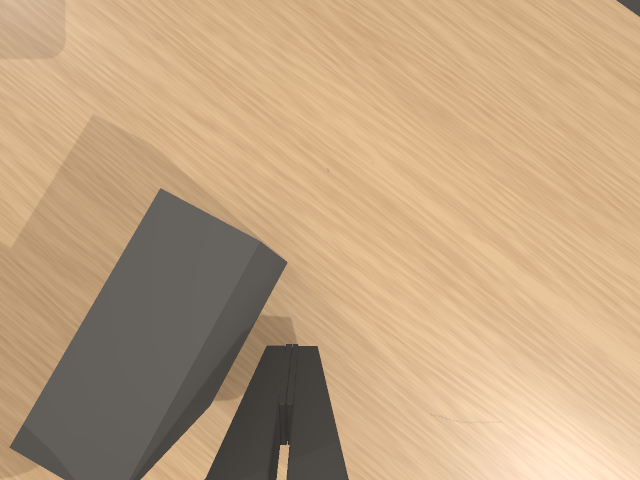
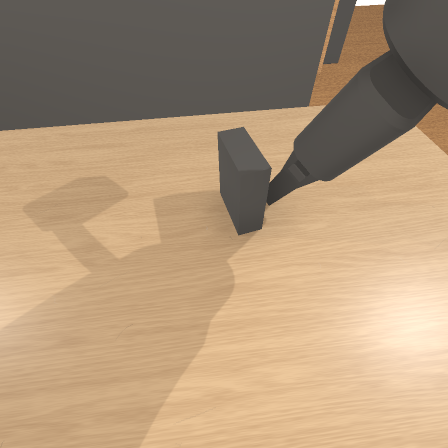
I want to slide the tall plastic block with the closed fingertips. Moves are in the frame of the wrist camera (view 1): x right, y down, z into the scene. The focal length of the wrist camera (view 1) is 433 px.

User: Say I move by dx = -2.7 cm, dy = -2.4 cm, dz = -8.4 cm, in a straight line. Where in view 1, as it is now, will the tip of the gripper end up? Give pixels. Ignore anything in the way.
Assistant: [86, 358]

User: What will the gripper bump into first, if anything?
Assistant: The tall plastic block
